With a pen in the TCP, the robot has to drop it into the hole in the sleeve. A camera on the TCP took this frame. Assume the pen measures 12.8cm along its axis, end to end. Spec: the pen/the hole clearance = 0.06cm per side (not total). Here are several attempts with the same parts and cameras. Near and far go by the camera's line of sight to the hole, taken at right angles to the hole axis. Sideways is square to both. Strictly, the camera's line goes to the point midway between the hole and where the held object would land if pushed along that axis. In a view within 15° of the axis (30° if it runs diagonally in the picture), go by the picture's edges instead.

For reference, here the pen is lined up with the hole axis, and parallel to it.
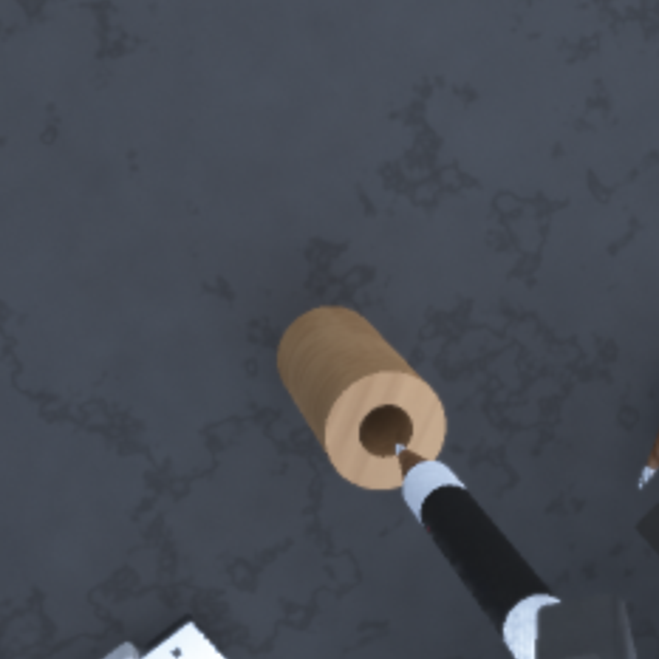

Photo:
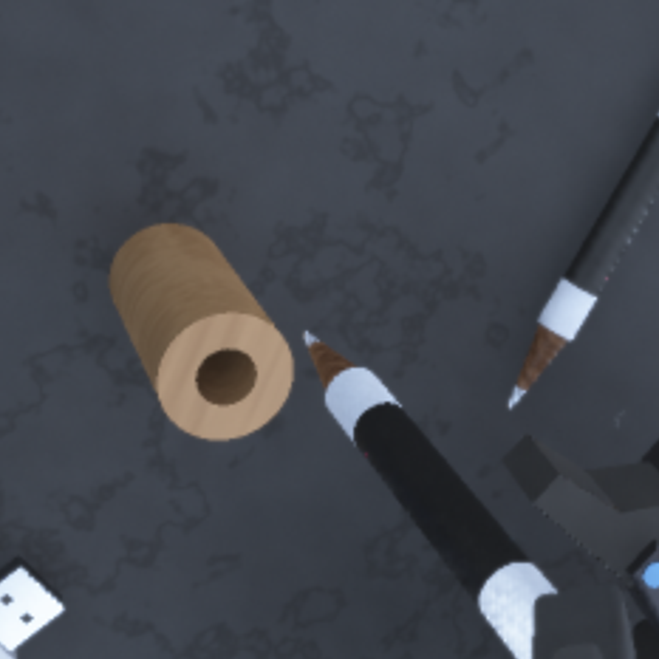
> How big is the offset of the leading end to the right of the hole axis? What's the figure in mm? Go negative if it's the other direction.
11.7
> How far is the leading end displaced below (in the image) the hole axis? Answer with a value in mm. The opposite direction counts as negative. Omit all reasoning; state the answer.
-5.2
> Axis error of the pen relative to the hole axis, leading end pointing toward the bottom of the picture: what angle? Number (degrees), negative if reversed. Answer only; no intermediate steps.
-7
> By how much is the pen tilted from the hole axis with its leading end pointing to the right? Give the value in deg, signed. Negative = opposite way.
-5
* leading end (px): (305, 333)
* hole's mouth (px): (226, 377)
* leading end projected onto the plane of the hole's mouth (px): (303, 331)
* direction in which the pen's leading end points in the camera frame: [-0.47, -0.44, 0.77]

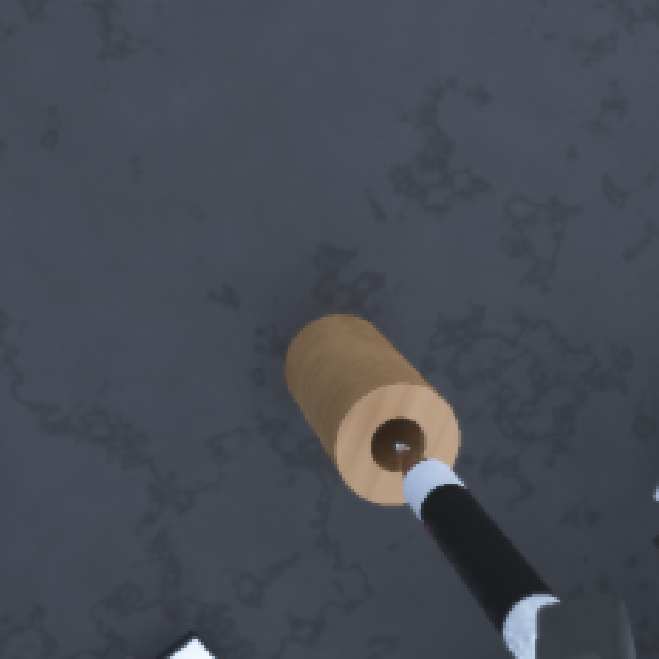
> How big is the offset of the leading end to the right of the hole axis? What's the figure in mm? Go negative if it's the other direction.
0.0
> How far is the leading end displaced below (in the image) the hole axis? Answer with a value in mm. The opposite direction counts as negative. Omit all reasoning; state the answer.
0.0
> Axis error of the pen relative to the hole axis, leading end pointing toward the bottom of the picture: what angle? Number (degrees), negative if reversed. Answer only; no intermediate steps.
0
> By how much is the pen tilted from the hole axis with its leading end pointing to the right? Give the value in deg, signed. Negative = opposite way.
0
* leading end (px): (398, 445)
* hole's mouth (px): (398, 444)
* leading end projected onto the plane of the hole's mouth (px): (398, 445)
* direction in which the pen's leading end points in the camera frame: [-0.31, -0.23, 0.92]

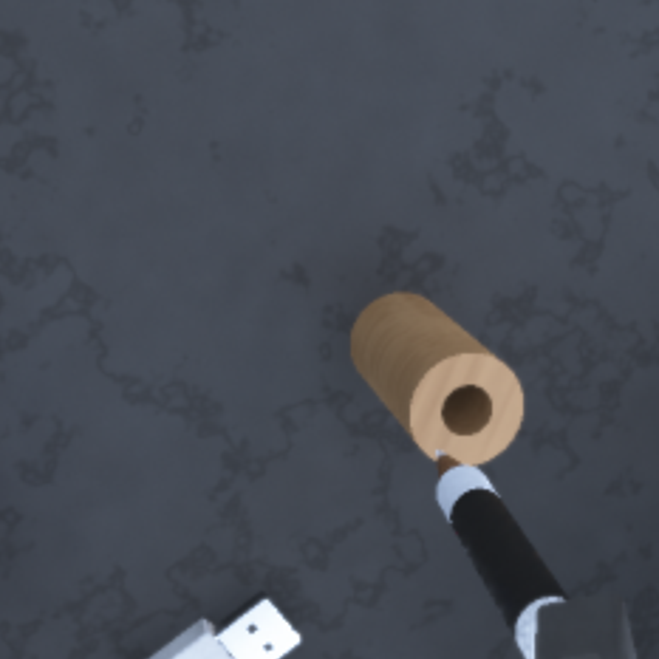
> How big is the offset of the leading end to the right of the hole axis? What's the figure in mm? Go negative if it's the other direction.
-8.4
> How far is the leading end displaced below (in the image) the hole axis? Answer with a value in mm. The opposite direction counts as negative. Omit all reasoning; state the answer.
2.1
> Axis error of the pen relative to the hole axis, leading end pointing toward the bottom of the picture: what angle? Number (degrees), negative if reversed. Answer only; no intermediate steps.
1
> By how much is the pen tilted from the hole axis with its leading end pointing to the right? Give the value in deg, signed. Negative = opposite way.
5
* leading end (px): (438, 451)
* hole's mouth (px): (467, 410)
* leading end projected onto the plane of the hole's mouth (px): (418, 428)
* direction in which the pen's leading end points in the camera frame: [-0.24, -0.22, 0.95]

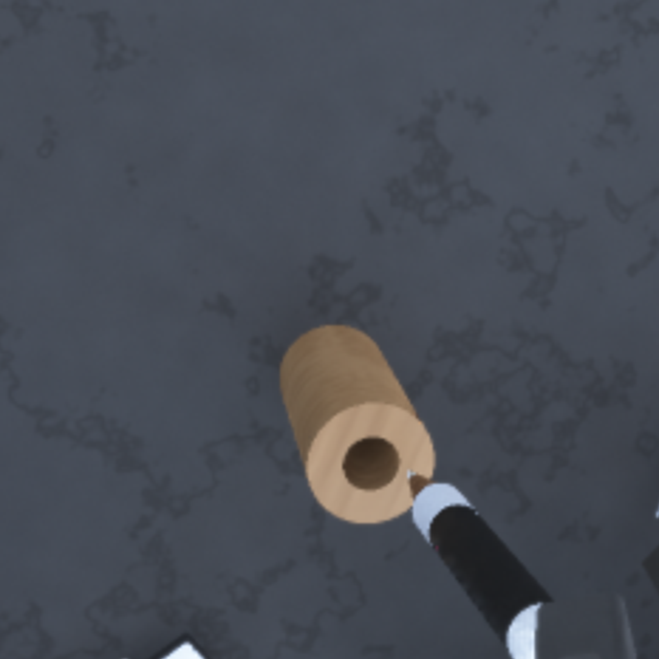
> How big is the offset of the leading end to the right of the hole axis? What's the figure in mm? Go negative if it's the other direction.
4.7
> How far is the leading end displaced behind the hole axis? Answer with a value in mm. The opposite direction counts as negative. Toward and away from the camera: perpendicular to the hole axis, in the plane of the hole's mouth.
4.1
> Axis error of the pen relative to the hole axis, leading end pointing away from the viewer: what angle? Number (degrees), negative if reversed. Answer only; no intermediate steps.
3
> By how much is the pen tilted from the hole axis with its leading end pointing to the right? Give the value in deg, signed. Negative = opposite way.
-4
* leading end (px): (409, 472)
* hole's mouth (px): (371, 463)
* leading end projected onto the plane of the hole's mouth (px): (409, 472)
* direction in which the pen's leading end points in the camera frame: [-0.29, -0.18, 0.94]

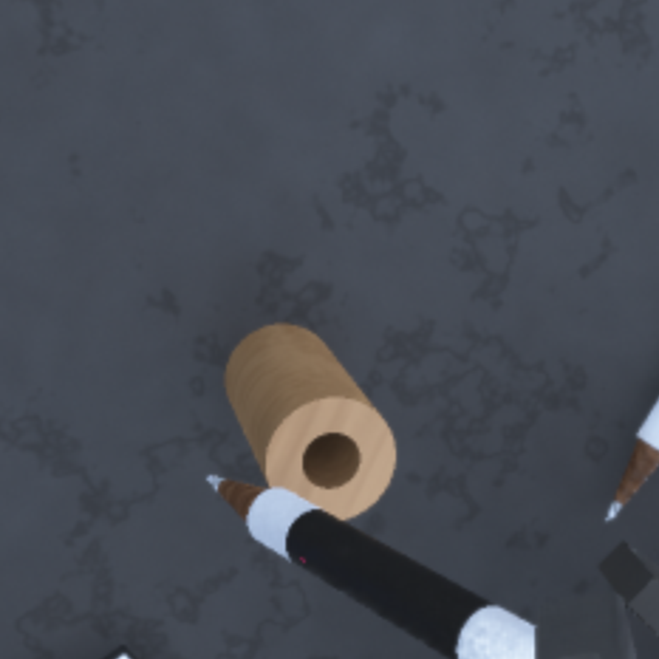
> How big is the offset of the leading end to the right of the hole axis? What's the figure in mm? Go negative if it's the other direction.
-16.8
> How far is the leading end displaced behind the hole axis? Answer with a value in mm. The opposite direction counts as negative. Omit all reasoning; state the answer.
-6.8
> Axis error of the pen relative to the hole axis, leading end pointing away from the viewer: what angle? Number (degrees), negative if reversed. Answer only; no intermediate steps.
-8
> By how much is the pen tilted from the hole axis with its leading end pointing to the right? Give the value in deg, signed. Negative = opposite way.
-20
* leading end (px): (209, 478)
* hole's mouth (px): (331, 460)
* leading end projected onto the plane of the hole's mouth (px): (208, 473)
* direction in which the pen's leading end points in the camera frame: [-0.64, -0.19, 0.75]
